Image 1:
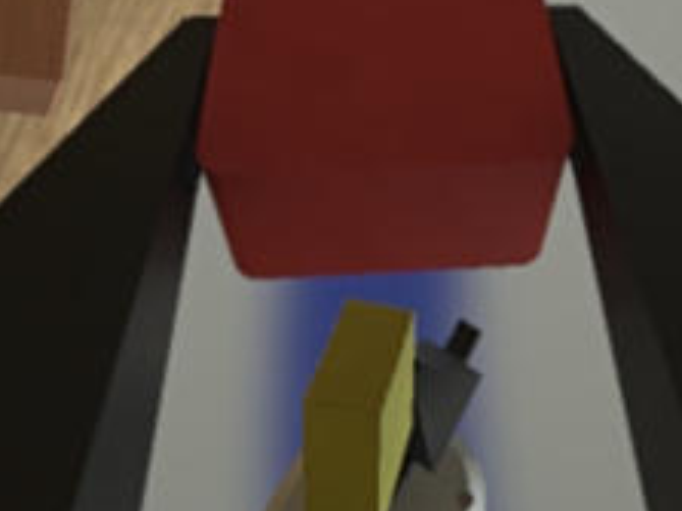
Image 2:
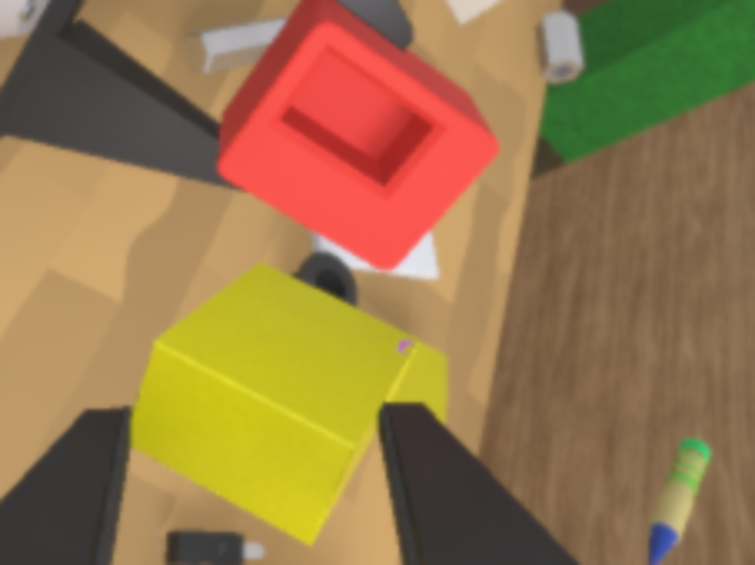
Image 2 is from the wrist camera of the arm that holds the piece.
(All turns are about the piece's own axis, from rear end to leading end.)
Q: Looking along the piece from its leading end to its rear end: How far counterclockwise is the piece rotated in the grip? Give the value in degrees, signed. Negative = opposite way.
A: 20.0
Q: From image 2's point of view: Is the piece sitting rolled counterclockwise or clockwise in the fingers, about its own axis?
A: clockwise
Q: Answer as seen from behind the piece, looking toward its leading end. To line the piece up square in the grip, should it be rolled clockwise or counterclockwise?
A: counterclockwise
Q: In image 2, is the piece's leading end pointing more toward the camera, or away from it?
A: away
